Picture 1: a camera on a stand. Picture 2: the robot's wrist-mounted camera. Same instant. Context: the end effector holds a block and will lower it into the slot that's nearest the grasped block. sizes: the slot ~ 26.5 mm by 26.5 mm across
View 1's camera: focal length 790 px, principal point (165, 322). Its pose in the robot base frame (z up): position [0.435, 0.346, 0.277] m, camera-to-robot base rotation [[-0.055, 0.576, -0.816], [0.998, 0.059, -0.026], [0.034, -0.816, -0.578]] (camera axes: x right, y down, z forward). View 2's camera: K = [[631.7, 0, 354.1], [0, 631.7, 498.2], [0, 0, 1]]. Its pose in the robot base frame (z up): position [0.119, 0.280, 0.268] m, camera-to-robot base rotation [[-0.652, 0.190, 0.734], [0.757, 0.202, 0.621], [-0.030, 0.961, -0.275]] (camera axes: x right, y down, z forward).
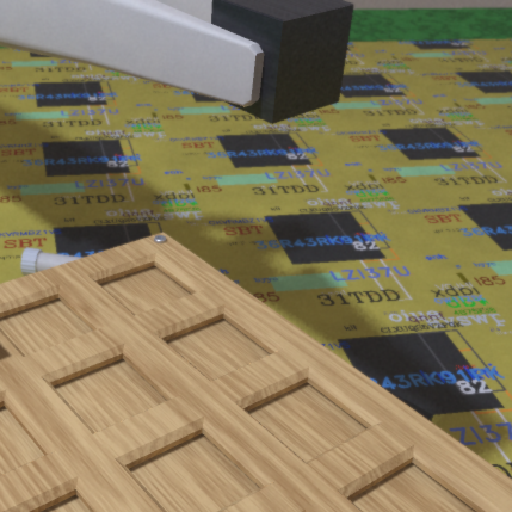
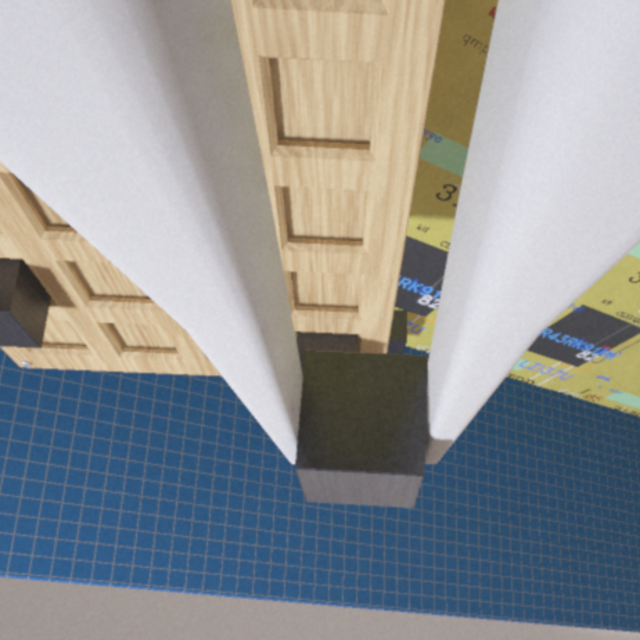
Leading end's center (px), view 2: (366, 379)

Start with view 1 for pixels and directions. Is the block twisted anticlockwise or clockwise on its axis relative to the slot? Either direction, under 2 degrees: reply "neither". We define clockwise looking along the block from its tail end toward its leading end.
Anticlockwise

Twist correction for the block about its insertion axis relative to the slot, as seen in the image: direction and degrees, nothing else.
clockwise 3°
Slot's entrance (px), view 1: (218, 340)
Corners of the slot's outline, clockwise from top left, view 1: (161, 333), (224, 308), (275, 347), (211, 375)
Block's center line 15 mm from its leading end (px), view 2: (362, 440)

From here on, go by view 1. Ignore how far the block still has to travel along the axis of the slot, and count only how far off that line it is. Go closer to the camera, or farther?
Closer.

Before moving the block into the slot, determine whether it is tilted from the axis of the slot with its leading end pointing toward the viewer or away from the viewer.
Away

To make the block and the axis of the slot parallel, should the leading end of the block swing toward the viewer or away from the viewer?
Toward
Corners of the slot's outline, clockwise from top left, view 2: (267, 63), (376, 69), (369, 155), (276, 151)

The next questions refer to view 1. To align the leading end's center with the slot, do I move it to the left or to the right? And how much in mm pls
8.8 mm left
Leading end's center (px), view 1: (272, 98)
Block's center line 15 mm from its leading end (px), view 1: (278, 44)
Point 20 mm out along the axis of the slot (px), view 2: (319, 175)
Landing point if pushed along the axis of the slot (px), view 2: (374, 111)
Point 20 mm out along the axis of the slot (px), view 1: (223, 288)
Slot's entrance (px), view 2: (322, 113)
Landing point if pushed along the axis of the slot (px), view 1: (246, 324)

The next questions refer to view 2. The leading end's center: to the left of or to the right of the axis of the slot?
Right

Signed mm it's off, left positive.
-13.4 mm
